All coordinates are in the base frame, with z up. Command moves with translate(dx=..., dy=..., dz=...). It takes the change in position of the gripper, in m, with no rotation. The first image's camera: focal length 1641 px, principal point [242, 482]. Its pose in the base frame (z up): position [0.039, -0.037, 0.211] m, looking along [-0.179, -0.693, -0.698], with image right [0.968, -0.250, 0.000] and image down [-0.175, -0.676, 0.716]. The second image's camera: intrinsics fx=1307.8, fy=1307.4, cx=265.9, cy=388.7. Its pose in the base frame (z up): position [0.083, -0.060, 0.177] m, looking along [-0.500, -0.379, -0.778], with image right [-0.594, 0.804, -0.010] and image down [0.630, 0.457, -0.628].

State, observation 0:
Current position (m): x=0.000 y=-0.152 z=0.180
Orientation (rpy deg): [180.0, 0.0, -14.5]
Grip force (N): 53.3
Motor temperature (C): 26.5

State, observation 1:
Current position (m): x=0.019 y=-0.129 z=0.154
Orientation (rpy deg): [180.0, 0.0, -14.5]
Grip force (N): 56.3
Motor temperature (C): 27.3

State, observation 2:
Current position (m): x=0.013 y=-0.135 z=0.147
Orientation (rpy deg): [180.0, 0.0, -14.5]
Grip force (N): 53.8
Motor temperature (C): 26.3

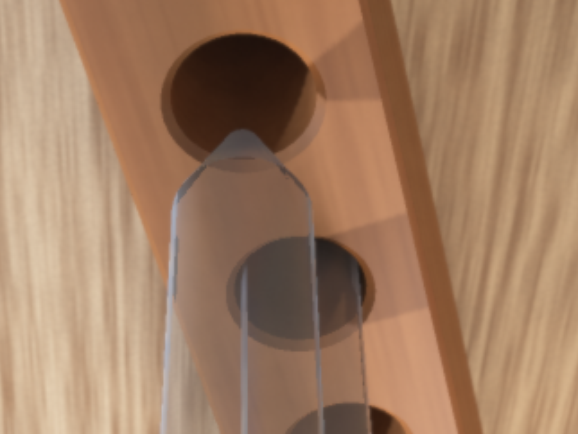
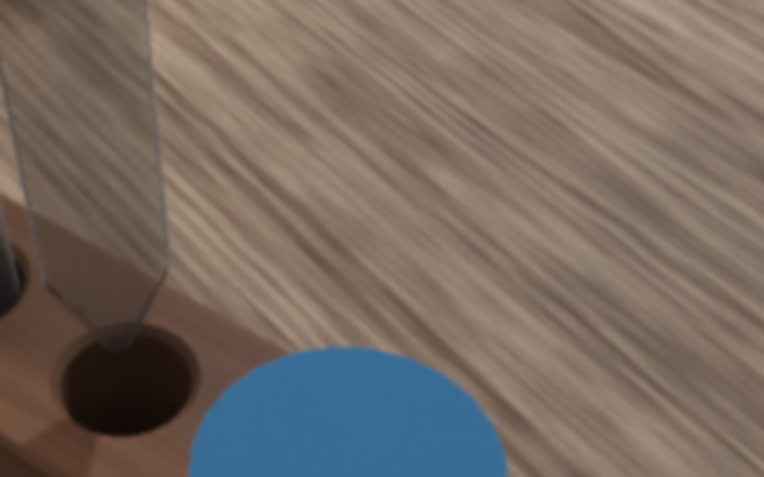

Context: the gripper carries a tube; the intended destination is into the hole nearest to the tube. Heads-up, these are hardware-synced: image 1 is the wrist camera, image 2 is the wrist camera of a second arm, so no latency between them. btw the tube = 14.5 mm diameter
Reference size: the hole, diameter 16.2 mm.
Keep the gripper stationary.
translate(dx=0.000, dy=0.000, dz=0.000)
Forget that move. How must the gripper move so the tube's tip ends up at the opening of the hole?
translate(dx=0.000, dy=0.001, dz=-0.007)
